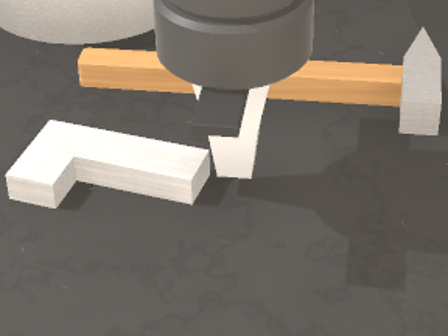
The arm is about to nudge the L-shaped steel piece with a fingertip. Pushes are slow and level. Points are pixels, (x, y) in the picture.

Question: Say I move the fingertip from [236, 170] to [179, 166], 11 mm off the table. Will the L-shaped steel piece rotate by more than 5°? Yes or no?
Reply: No
